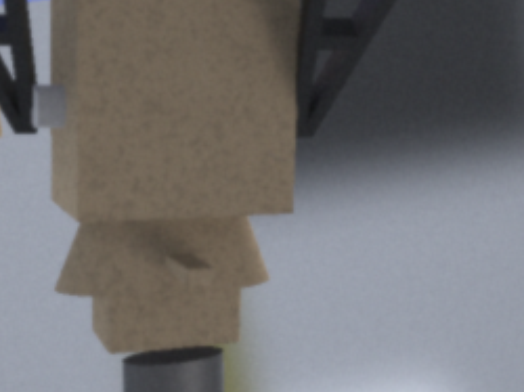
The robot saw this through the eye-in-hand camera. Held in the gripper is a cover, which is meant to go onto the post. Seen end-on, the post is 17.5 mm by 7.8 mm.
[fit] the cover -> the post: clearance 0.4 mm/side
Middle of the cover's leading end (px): (165, 336)
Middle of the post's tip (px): (173, 355)
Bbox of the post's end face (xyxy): [122, 345, 223, 365]
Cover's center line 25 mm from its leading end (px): (166, 188)
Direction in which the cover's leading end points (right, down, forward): [-0.01, 0.99, 0.13]
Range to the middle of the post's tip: 13.3 cm
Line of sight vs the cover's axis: 72°
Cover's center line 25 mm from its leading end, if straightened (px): (162, 189)
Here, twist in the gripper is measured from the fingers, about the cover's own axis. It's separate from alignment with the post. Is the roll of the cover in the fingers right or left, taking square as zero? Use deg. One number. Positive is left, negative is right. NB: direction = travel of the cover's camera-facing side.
-18
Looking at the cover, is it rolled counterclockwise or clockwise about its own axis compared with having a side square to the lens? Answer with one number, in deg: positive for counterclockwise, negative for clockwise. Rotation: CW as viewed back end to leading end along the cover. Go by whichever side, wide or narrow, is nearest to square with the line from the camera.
+18
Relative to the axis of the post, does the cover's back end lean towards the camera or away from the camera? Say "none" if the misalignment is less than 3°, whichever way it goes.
none
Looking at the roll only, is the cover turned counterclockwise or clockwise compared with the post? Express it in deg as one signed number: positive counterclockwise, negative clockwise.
+1
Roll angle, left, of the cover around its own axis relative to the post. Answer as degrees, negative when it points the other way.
-1
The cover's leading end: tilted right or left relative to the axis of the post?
Left
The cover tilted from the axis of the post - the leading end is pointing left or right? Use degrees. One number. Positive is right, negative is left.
-2
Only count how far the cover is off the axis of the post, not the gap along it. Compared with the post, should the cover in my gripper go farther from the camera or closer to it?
It should go closer to the camera.
